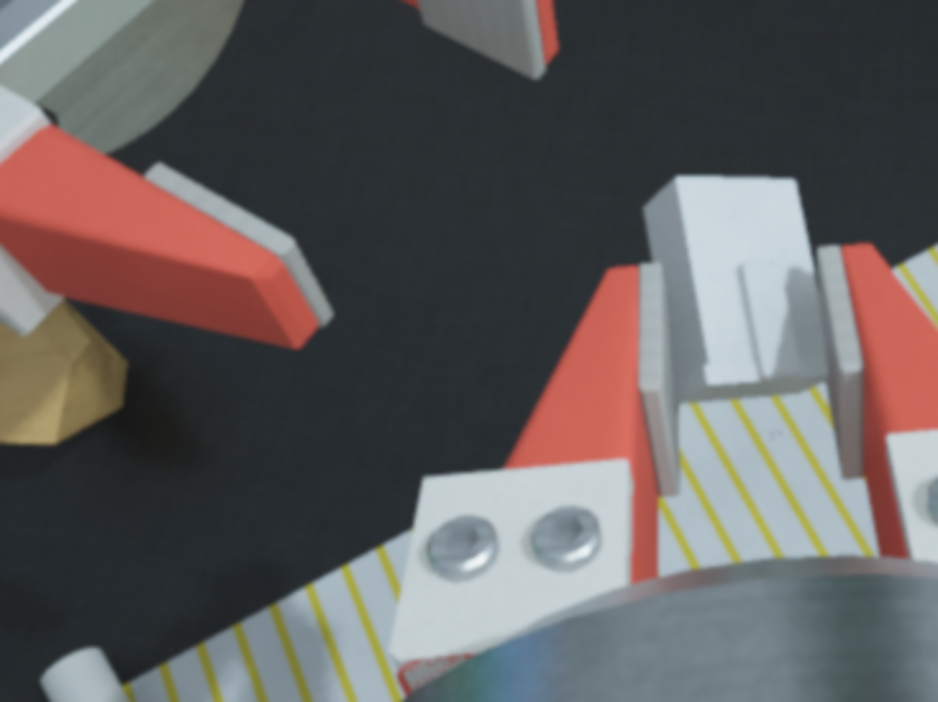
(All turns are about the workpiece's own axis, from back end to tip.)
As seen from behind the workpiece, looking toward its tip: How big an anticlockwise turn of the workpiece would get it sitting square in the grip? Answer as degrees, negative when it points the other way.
30
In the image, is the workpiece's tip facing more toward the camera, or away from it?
away
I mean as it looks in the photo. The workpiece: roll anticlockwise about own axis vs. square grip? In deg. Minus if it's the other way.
-30
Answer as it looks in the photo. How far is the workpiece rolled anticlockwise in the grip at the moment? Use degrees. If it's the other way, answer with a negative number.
-30
